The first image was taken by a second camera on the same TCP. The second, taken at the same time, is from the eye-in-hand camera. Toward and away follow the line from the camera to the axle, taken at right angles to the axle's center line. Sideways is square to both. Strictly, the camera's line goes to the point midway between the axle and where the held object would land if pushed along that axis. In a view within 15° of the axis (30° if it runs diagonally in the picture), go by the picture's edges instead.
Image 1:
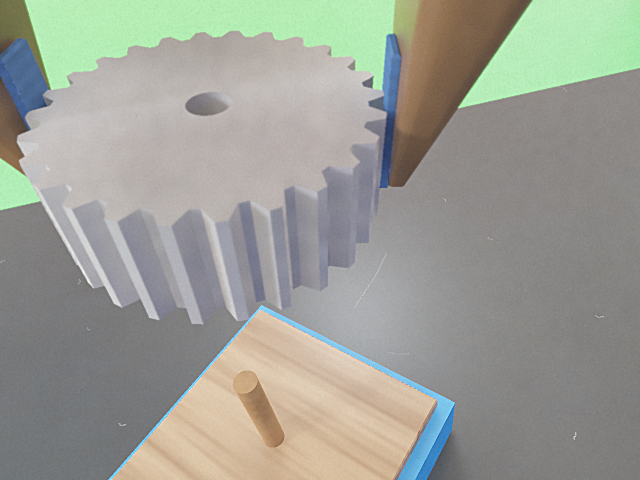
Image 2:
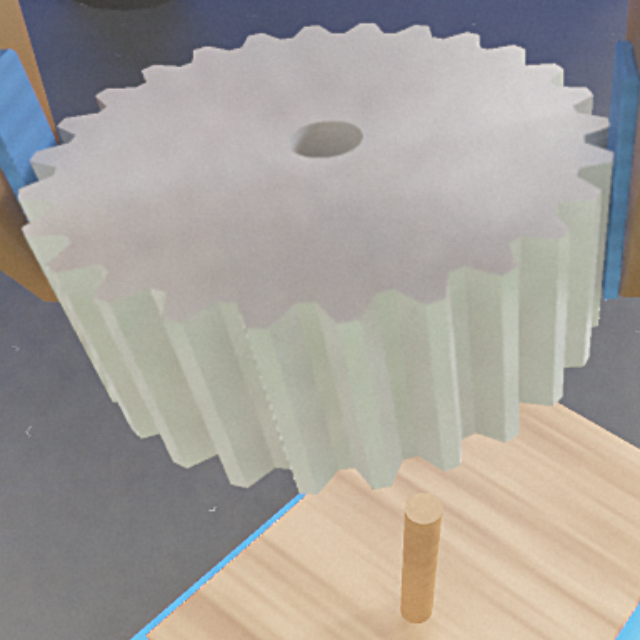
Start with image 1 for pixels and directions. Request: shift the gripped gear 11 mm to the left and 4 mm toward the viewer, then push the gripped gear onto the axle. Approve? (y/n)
No. Tilt the gripped gear's back end 6.8° to the left and 3.3° away from the viewer, pivoting on its lower end. Then make that move, and push it straight on.
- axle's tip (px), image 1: [245, 381]
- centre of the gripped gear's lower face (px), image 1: [227, 200]
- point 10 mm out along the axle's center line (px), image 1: [233, 359]
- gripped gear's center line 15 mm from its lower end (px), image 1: [212, 124]
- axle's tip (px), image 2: [423, 508]
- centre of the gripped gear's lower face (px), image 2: [356, 299]
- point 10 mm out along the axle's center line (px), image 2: [426, 468]
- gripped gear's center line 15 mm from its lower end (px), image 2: [332, 173]
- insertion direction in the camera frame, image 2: [-0.12, 0.68, 0.72]
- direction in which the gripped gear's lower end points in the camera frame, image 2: [0.02, 0.69, 0.72]
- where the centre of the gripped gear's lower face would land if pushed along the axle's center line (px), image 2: [361, 548]
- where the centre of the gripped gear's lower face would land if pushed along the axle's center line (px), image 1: [283, 349]
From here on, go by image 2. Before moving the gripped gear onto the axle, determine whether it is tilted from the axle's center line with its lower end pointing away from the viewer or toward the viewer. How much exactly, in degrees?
toward, 0.6°
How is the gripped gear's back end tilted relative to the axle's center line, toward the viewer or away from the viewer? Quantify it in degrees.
away, 0.6°
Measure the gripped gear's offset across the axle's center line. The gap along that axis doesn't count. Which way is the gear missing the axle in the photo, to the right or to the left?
It's missing it to the left.
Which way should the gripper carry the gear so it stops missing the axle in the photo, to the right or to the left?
It should carry it to the right.
